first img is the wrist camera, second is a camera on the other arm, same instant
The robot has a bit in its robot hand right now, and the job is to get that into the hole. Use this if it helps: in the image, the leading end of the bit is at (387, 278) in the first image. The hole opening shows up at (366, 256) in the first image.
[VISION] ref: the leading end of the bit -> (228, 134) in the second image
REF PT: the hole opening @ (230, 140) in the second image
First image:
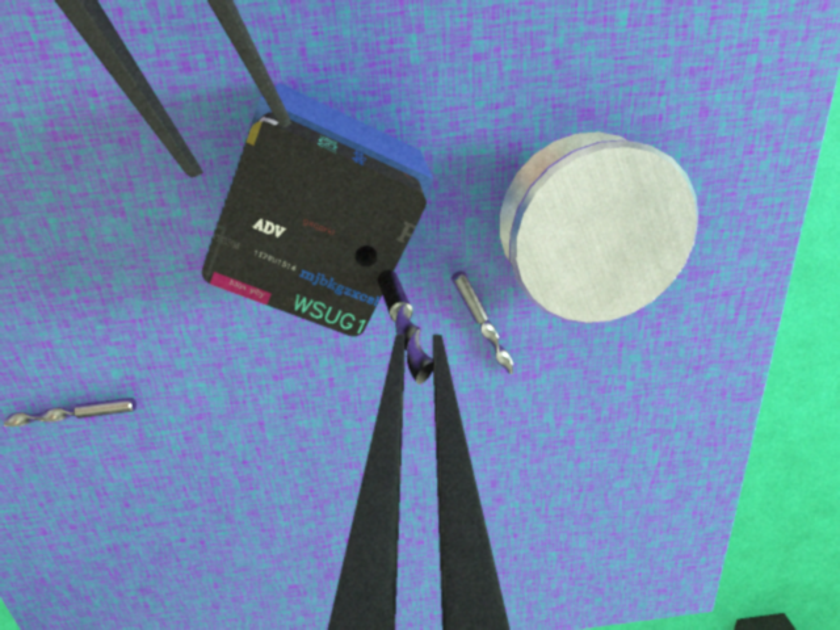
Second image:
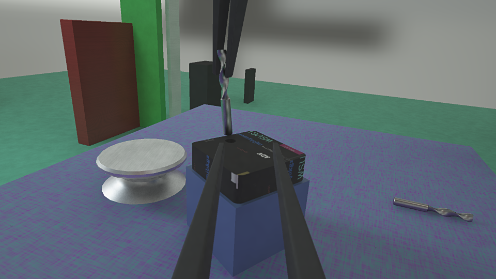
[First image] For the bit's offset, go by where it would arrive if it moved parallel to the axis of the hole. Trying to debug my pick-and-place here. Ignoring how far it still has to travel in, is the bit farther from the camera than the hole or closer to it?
Farther

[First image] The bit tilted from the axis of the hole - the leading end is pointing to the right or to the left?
Left

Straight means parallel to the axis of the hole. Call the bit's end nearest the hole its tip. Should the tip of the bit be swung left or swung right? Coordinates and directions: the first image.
It should be swung right.

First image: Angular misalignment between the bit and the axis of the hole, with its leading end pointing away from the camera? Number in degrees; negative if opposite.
0.2

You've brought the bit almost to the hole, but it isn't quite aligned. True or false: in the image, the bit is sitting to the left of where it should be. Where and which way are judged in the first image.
False
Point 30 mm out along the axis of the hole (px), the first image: (367, 287)
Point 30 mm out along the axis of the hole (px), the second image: (231, 106)
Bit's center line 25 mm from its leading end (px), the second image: (226, 106)
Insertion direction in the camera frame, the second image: [-0.05, 0.94, 0.34]
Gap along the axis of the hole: 1.5 mm
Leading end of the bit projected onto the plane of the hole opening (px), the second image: (227, 135)
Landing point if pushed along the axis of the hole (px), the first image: (387, 277)

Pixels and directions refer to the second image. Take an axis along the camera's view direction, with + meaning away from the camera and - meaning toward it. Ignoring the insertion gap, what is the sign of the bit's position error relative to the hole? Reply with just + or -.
+
